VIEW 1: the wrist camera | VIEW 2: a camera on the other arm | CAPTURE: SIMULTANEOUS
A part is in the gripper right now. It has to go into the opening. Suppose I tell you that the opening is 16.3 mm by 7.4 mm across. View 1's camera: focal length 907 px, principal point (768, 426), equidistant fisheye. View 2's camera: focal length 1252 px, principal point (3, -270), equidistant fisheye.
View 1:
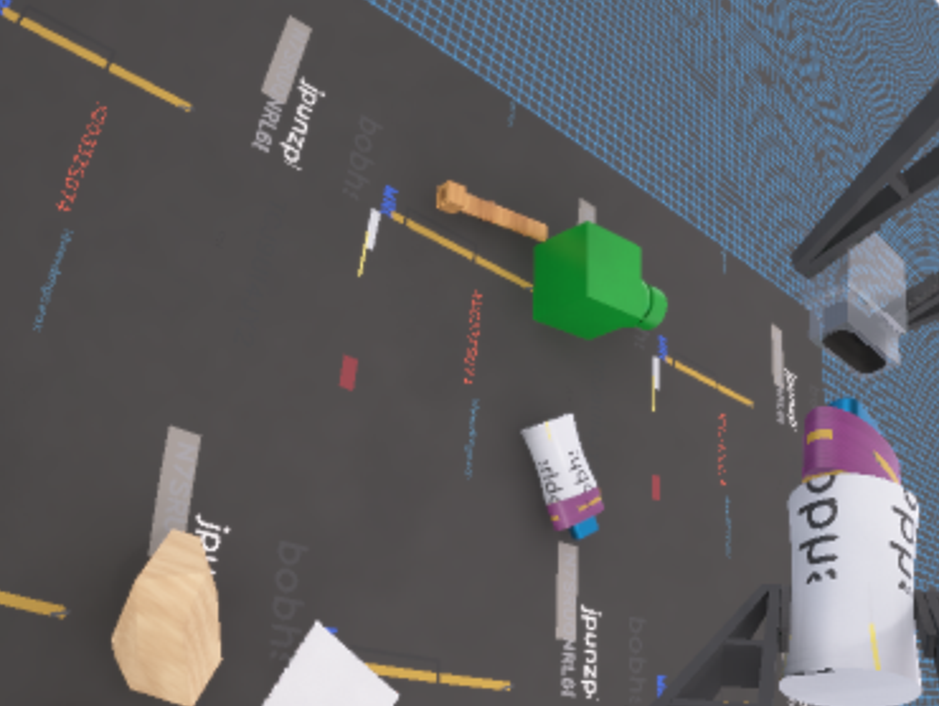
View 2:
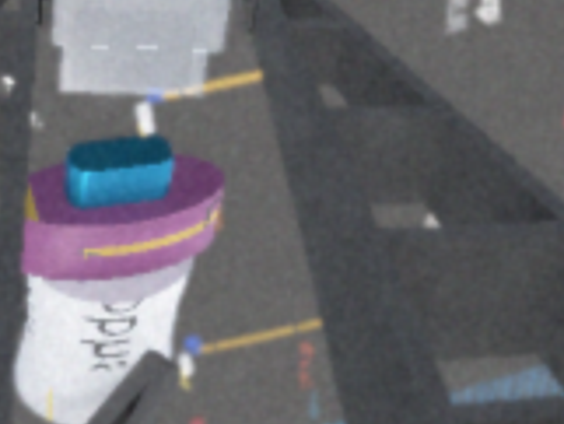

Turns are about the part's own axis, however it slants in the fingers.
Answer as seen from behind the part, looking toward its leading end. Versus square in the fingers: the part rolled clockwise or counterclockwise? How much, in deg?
28.0° counterclockwise
